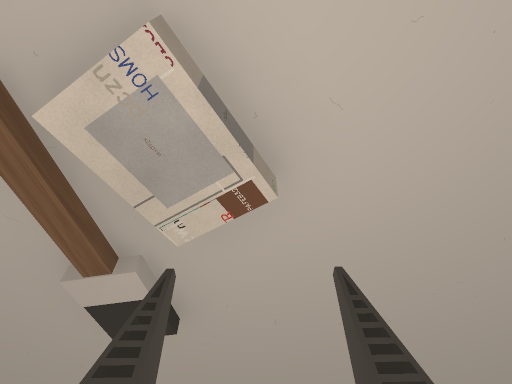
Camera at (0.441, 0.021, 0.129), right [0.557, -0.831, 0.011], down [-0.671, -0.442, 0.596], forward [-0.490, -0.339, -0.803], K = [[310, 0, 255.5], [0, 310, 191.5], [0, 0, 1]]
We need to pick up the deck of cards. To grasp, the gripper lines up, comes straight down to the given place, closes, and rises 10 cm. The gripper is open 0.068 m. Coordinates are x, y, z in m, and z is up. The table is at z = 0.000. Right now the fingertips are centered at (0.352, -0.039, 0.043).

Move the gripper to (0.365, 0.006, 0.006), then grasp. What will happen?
A finger hits the deck of cards on the way in.
